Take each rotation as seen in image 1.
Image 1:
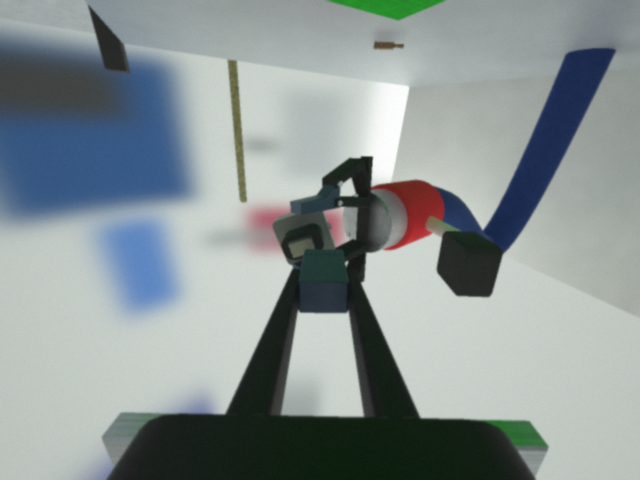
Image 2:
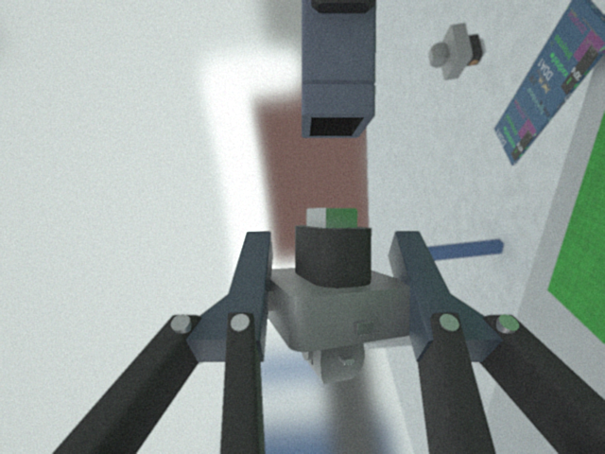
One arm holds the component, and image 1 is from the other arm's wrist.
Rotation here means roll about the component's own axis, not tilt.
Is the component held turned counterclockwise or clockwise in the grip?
counterclockwise
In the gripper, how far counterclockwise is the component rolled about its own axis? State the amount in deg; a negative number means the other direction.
19
